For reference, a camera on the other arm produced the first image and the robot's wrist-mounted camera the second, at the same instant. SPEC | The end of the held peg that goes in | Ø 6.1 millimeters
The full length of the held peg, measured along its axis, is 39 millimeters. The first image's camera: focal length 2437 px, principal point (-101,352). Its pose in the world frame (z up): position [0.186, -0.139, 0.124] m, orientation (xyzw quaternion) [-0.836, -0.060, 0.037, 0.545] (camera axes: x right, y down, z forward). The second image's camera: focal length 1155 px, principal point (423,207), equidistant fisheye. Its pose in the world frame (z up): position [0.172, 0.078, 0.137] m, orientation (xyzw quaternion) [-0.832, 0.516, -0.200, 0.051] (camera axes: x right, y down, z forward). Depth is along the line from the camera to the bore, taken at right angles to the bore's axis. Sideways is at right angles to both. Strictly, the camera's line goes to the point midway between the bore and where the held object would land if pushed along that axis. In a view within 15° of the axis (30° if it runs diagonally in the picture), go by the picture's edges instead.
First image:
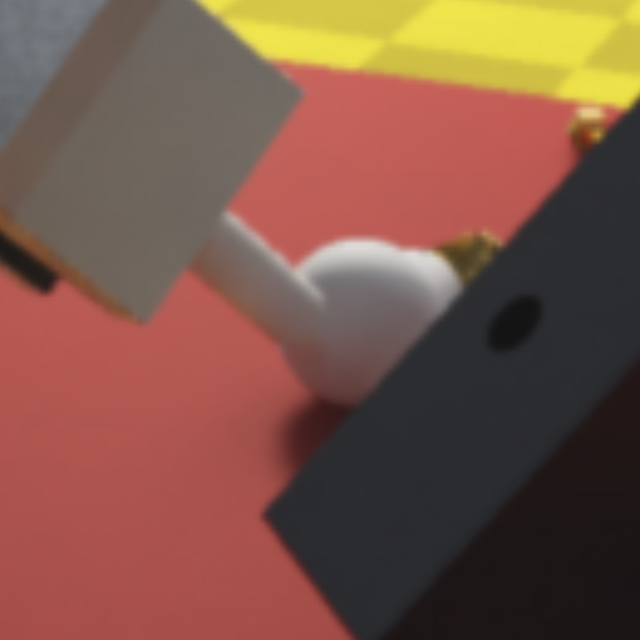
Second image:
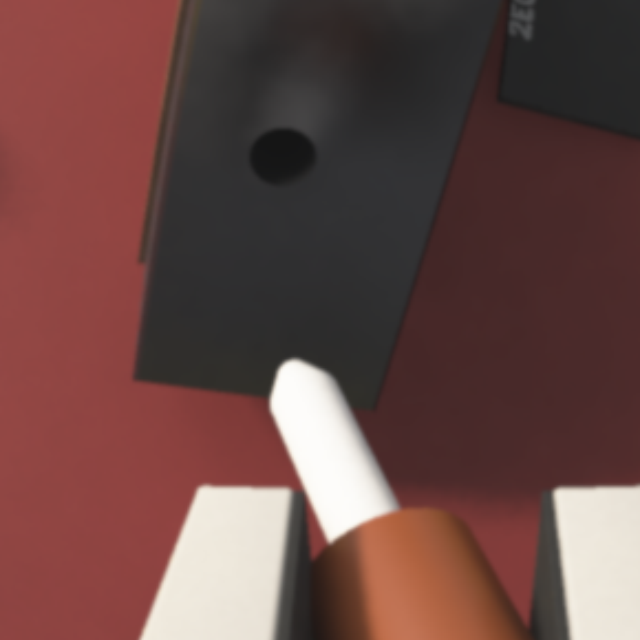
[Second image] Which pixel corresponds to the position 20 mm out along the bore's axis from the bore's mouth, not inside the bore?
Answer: (290,278)

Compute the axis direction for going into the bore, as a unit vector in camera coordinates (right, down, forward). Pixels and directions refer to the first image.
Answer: [0.74, 0.53, 0.41]

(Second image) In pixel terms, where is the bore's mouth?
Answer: (283,157)

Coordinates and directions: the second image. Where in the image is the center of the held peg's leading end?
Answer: (292,372)

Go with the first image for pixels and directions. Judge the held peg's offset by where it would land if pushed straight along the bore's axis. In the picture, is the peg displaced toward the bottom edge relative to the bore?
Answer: Yes

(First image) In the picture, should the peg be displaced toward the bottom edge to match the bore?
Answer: No

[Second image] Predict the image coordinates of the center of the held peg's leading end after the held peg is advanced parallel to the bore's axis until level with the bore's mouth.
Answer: (286,263)

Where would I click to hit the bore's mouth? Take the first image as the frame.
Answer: (514,323)

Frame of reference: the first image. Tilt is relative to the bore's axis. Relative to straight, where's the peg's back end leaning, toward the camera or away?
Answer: It's leaning toward the camera.

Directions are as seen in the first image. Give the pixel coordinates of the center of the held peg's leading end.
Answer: (316,334)

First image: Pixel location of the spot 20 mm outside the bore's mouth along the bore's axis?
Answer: (373,205)

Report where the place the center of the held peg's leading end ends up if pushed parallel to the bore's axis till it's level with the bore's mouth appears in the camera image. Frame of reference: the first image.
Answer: (438,431)

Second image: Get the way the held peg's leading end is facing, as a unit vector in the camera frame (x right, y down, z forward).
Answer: [-0.37, -0.51, 0.78]

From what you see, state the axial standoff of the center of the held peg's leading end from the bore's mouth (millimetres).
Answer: 17.2 mm
